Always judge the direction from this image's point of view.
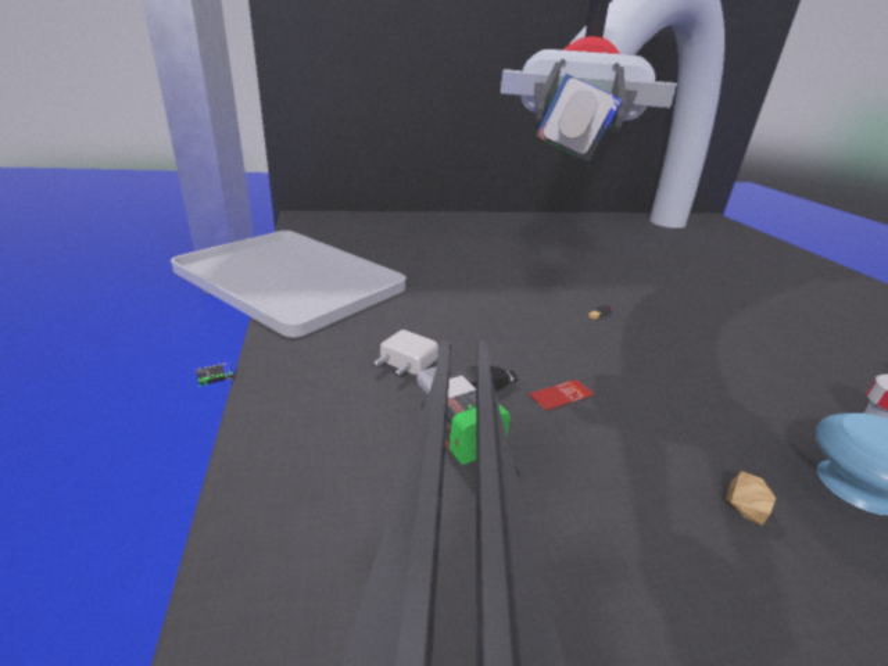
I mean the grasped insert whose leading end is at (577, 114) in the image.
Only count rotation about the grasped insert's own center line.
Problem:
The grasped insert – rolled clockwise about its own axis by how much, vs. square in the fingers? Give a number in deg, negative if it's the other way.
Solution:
18

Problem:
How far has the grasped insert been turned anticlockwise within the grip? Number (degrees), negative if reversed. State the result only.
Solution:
-18
